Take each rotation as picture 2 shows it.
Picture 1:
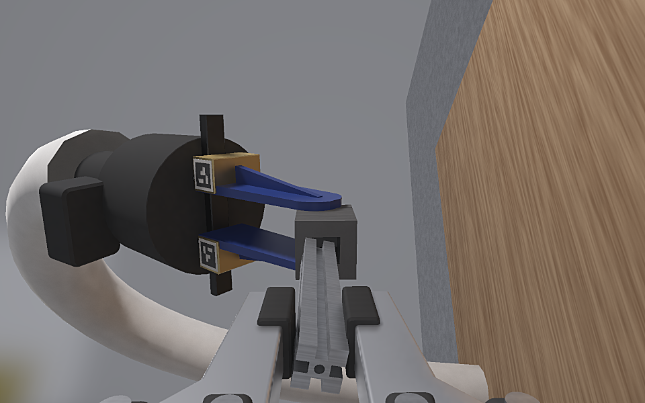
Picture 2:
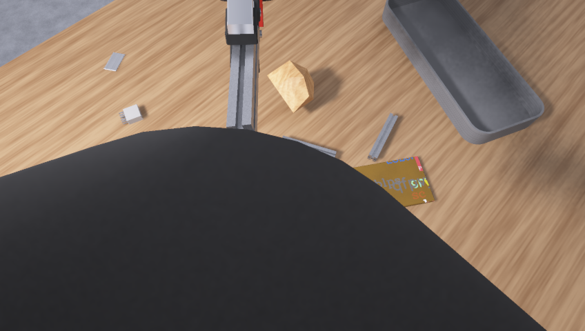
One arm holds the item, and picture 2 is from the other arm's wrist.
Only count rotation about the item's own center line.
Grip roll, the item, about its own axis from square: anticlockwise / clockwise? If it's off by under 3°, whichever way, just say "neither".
Anticlockwise
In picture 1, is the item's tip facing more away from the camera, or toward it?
Away
